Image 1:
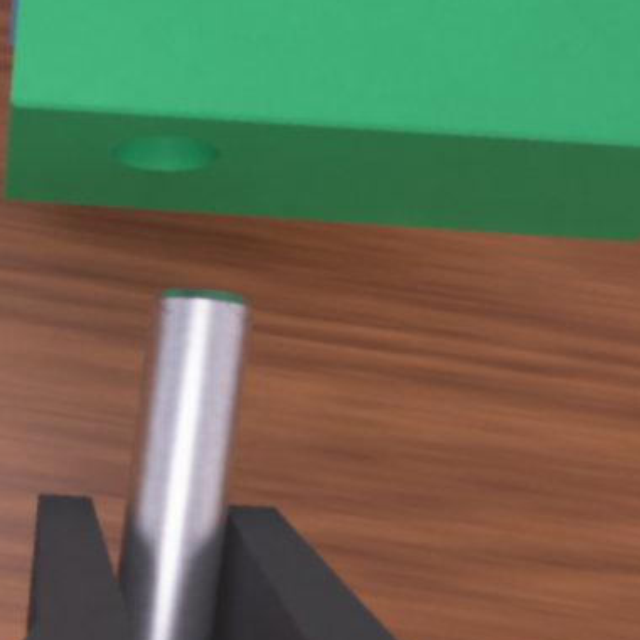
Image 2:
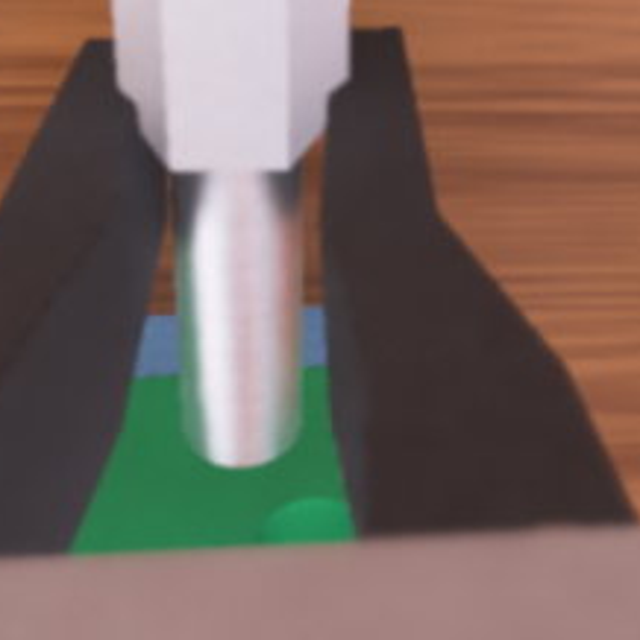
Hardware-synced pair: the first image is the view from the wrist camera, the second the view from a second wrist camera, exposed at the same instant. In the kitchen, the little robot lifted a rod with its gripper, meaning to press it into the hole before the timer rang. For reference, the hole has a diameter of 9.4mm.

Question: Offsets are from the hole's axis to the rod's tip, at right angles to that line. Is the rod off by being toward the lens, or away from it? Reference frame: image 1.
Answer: Away from the lens, 4.5 mm.

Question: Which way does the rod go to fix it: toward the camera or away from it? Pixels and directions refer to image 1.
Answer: Toward the camera, 4.5 mm.

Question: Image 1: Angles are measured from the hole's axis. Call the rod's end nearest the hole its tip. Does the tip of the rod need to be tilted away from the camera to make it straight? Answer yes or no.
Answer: yes

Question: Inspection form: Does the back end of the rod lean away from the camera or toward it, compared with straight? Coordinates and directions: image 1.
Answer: The back end leans 4° away from the camera.

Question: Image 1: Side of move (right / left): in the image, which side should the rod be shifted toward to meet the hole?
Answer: Left

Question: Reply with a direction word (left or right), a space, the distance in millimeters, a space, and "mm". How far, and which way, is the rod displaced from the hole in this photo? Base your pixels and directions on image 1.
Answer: right 4.3 mm

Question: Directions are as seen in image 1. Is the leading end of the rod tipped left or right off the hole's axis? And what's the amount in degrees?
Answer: right, 2°

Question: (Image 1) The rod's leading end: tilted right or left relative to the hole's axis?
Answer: right
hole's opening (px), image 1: [165, 154]
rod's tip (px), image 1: [203, 295]
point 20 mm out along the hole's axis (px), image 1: [146, 380]
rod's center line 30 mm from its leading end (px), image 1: [161, 619]
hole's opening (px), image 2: [313, 549]
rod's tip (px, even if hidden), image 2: [243, 427]
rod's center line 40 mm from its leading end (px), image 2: [232, 29]
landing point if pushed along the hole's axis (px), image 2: [250, 512]
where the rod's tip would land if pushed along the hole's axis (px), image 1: [213, 170]

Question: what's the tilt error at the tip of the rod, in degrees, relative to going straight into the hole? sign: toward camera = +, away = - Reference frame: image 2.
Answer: +4°

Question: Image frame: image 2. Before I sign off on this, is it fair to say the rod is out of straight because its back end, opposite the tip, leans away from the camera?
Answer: Yes
